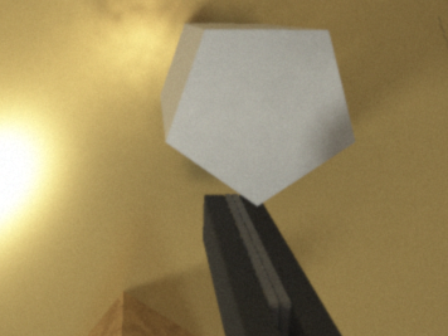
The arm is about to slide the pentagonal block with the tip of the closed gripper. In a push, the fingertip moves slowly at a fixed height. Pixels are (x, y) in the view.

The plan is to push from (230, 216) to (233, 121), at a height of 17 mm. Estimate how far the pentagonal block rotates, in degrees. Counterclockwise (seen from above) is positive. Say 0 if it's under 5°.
0
